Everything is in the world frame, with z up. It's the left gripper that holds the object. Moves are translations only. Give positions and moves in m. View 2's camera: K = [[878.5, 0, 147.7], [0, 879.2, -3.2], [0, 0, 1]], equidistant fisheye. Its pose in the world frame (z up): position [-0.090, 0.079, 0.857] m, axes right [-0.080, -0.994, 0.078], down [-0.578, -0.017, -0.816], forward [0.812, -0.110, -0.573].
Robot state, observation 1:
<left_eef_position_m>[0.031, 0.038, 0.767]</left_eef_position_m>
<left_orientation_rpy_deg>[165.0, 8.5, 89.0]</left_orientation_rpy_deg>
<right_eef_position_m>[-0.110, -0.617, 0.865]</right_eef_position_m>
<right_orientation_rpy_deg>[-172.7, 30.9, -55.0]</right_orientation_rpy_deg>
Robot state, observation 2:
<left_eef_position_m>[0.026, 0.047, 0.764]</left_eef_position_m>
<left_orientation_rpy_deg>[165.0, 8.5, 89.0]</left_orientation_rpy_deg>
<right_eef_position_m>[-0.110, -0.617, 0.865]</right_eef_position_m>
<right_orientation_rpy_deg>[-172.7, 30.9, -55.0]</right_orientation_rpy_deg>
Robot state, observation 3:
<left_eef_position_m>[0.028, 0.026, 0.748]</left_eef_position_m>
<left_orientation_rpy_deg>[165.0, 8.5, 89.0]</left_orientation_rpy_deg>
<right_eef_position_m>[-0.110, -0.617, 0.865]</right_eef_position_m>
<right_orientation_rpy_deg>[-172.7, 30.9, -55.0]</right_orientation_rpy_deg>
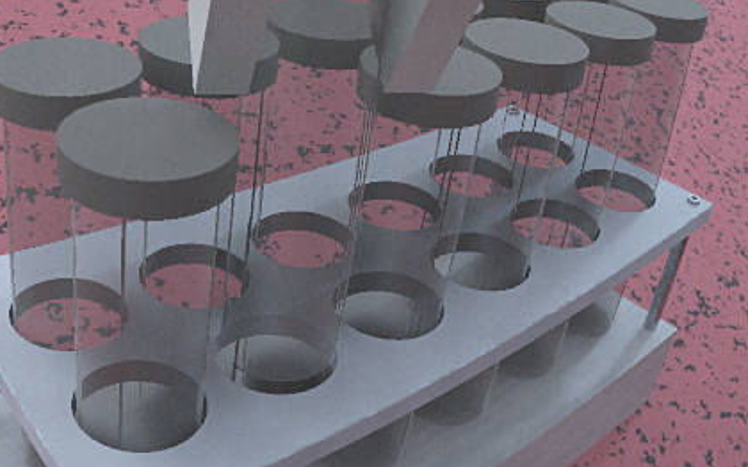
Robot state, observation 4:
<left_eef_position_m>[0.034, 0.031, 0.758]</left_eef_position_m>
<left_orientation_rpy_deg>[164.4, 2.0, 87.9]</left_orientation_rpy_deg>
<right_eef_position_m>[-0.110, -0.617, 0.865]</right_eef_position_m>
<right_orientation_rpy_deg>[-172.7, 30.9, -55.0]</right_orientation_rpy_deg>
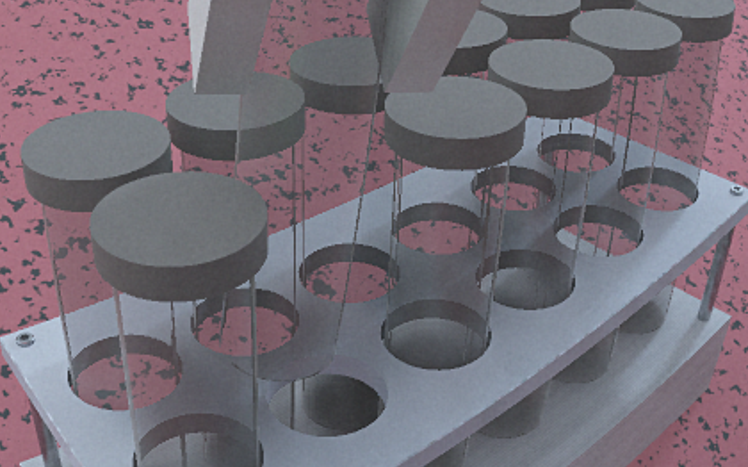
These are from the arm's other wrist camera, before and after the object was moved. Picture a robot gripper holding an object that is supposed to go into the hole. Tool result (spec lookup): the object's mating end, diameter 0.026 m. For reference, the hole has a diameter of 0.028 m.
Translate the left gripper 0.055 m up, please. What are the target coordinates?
[0.034, 0.031, 0.813]
